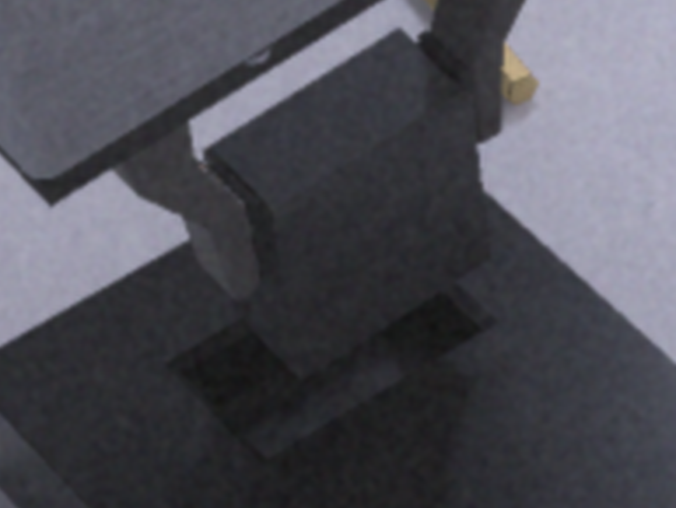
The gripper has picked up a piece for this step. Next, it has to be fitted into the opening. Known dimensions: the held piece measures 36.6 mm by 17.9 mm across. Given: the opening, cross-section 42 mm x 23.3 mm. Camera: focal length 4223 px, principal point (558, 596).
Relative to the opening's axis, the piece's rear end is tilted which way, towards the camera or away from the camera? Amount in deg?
towards, 6°
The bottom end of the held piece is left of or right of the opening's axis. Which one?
right
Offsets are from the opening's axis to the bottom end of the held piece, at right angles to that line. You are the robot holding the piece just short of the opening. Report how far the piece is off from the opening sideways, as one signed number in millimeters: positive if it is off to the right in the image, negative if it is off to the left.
+6.0 mm
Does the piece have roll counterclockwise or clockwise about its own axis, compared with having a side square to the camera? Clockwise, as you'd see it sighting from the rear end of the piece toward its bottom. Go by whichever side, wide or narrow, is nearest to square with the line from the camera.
counterclockwise
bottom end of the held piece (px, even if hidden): (363, 288)
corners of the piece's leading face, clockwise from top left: (244, 315), (421, 200), (482, 261), (304, 377)
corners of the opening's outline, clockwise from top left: (180, 364), (395, 240), (482, 321), (265, 450)
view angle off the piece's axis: 38°
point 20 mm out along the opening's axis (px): (320, 255)
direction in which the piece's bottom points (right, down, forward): [0.06, 0.55, 0.83]
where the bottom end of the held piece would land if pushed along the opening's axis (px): (369, 340)
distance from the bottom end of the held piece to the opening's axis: 6.0 mm
